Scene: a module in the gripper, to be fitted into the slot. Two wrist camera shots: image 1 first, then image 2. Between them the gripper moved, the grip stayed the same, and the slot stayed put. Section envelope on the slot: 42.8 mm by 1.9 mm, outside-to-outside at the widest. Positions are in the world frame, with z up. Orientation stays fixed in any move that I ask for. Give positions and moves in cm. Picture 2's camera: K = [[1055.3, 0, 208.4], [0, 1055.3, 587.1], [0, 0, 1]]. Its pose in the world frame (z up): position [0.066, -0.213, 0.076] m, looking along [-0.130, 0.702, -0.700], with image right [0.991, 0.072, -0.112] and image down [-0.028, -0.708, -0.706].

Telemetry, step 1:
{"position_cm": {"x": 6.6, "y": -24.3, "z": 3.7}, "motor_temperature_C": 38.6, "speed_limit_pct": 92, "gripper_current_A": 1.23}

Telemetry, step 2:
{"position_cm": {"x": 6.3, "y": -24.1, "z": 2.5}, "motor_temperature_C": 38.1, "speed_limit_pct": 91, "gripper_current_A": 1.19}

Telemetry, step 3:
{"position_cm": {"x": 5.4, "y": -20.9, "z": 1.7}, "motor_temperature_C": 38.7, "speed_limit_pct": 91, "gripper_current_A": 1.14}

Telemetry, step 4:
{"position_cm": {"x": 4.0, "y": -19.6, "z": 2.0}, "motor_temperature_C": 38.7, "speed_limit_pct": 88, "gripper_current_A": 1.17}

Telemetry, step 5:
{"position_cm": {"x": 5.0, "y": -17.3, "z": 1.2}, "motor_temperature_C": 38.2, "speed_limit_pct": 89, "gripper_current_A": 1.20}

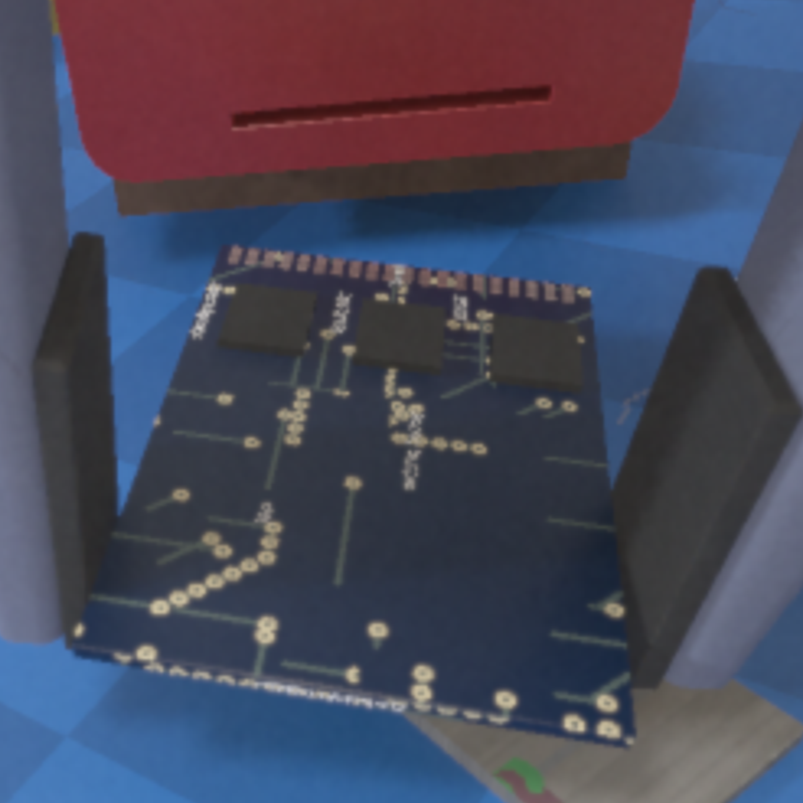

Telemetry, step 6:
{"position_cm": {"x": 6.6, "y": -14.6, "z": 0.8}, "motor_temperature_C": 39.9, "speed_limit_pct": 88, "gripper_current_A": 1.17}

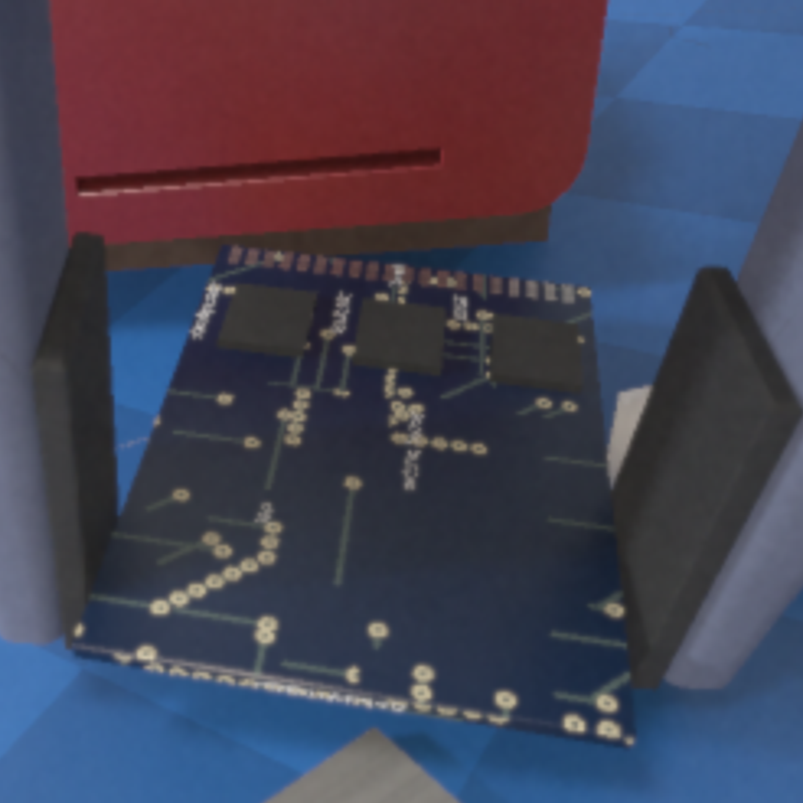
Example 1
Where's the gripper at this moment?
{"x": 6.6, "y": -14.6, "z": 0.8}
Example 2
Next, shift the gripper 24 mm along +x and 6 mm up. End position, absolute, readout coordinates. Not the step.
{"x": 9.0, "y": -14.6, "z": 1.4}
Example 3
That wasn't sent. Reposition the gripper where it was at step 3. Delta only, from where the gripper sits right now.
{"x": -1.2, "y": -6.3, "z": 0.9}
